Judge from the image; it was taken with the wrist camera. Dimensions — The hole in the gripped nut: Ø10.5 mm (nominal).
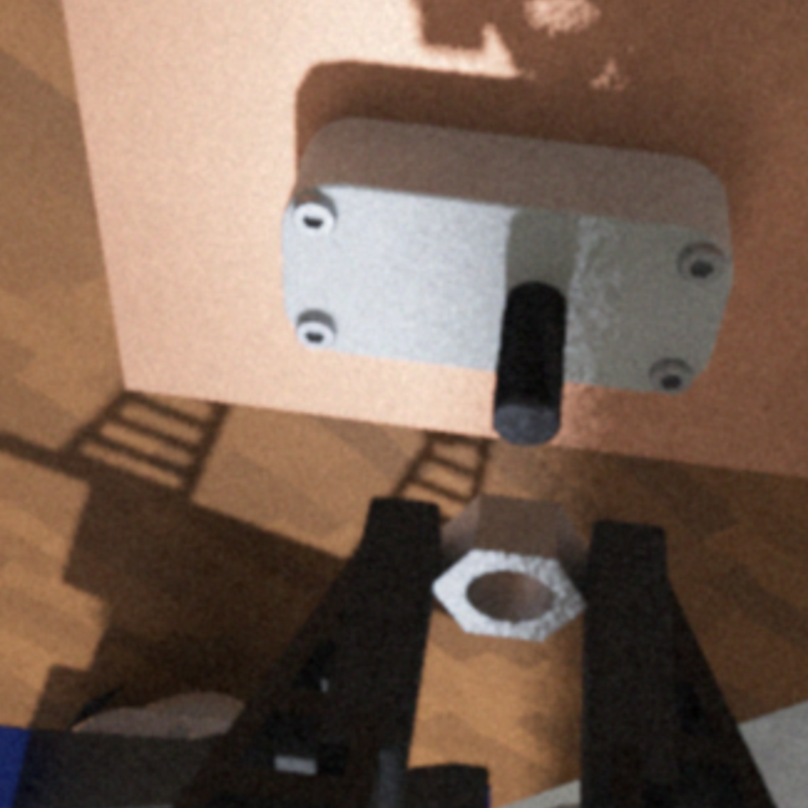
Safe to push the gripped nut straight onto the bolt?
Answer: Yes. It's lined up and straight, so slide it straight on.
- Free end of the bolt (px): (525, 424)
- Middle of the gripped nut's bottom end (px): (514, 537)
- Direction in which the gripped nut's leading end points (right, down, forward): [0.11, -0.60, 0.79]
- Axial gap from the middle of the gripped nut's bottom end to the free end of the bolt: 18.3 mm
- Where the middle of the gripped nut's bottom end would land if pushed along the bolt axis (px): (524, 424)
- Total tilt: 2°
